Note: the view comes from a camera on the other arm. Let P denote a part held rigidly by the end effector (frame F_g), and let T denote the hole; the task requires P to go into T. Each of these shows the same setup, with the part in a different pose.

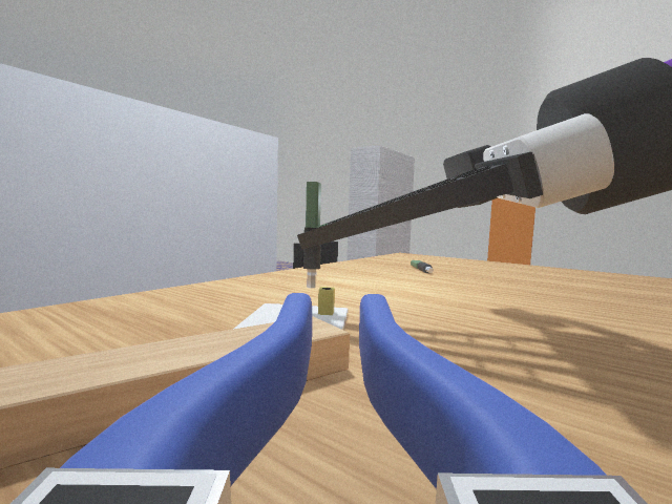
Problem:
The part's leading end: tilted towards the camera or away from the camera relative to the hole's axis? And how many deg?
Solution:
0°

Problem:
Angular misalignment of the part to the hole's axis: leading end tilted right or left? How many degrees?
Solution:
0°
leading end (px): (311, 287)

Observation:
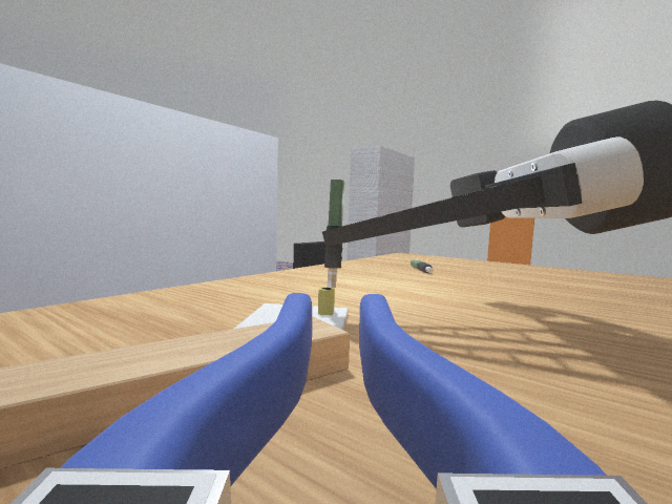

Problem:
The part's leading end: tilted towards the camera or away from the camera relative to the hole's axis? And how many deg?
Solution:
towards, 2°

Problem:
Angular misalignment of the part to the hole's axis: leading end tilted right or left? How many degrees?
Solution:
left, 2°
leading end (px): (331, 286)

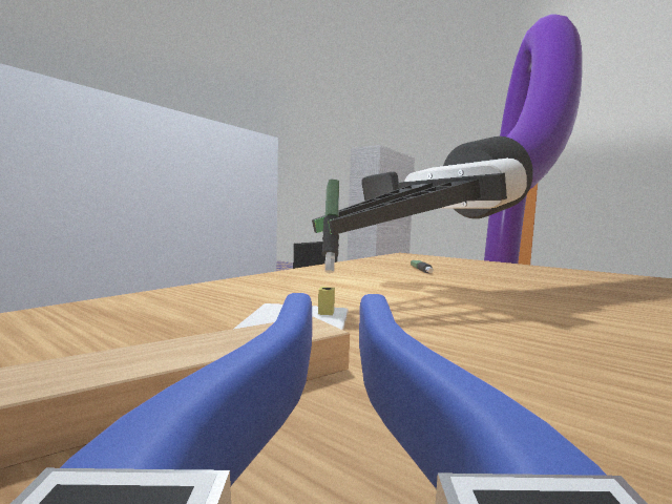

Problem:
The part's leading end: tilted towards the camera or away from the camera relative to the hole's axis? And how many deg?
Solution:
towards, 30°

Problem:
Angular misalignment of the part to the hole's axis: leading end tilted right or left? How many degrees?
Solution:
0°
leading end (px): (329, 271)

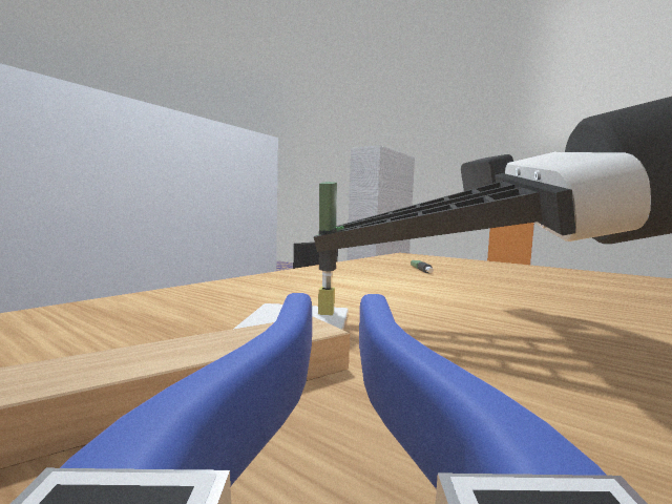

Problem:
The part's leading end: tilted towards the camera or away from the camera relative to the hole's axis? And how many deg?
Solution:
away, 10°

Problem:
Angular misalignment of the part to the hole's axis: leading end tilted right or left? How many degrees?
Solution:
right, 1°
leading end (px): (327, 286)

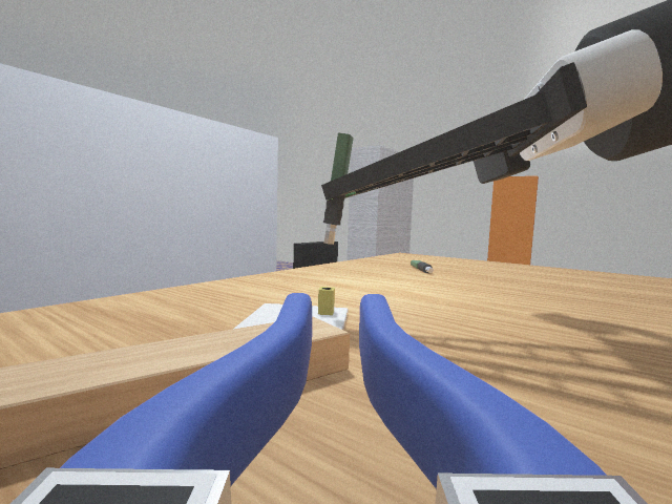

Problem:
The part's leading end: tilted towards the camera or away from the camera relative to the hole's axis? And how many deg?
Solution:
away, 3°

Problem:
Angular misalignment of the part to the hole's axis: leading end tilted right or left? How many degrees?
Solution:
left, 7°
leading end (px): (328, 243)

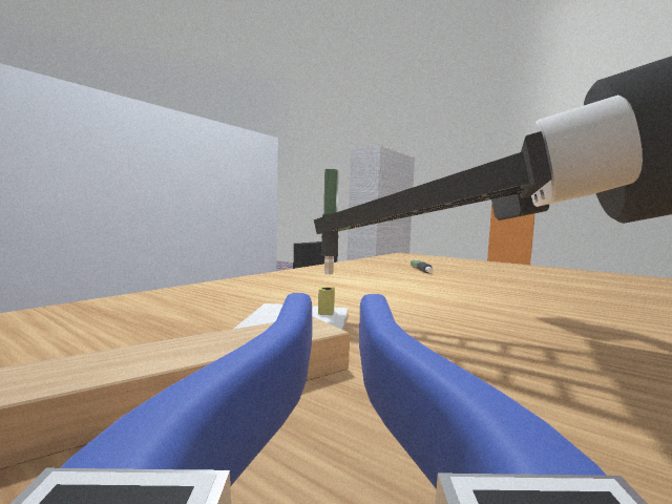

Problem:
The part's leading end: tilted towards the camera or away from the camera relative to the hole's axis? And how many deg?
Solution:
away, 2°

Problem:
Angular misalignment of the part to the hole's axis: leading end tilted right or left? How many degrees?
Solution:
0°
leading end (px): (329, 273)

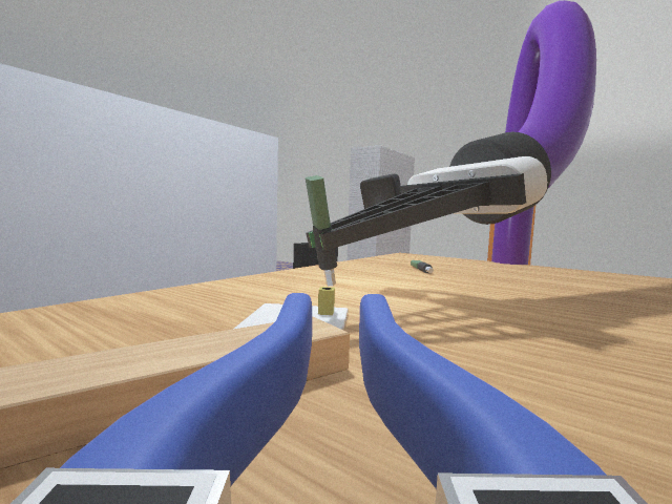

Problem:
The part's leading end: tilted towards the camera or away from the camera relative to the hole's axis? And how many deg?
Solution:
away, 16°

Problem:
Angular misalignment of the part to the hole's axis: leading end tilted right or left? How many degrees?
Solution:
right, 10°
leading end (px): (331, 284)

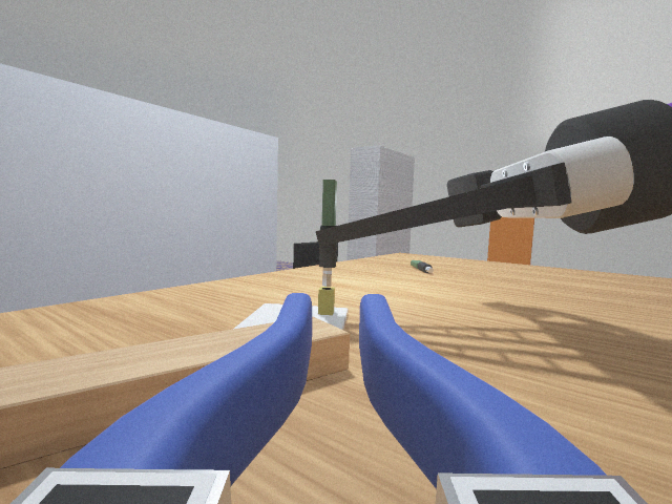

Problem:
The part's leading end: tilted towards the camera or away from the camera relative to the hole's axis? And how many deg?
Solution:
0°

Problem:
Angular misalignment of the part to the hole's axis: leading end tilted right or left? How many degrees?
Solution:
0°
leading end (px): (327, 285)
